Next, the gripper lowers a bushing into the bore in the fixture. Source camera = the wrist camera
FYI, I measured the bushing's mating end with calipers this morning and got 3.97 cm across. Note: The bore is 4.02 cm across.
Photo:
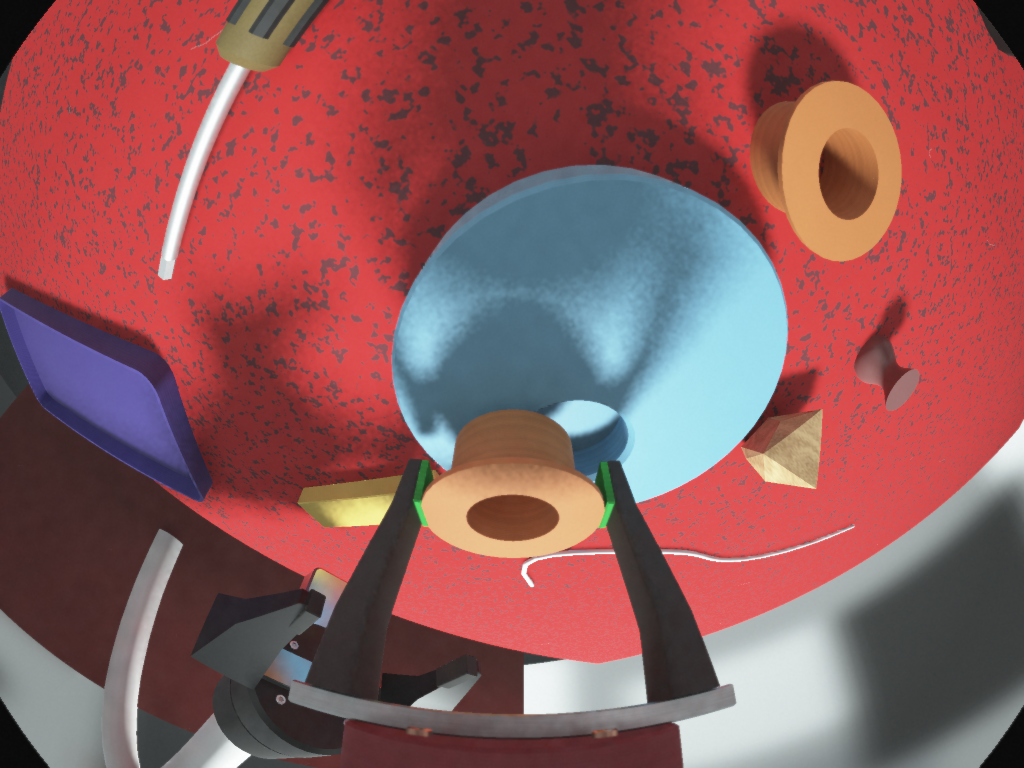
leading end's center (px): (513, 452)
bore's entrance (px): (572, 448)
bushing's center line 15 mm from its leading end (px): (512, 488)
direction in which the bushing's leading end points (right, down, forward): [0.00, -0.63, 0.78]
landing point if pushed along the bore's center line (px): (513, 447)
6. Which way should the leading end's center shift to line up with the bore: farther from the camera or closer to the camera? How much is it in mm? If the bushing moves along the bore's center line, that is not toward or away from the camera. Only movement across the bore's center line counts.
2.3 mm farther
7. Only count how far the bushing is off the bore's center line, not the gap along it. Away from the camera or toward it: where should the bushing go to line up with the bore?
Away from it
